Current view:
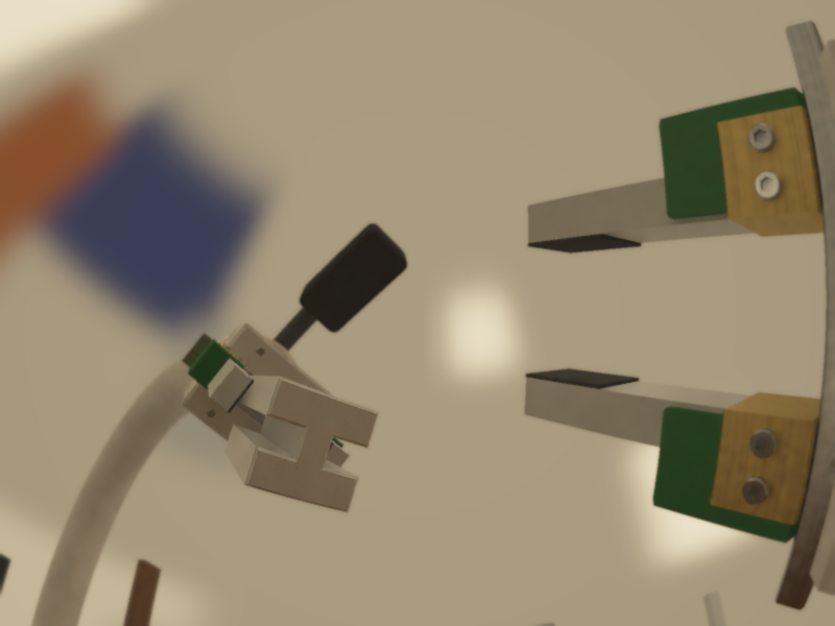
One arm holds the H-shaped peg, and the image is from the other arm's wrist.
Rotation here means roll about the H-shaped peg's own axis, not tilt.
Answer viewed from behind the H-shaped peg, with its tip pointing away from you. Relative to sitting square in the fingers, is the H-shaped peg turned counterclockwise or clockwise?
Clockwise

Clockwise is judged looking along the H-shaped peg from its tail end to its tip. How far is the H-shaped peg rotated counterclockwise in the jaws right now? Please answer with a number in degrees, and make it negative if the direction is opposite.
-19
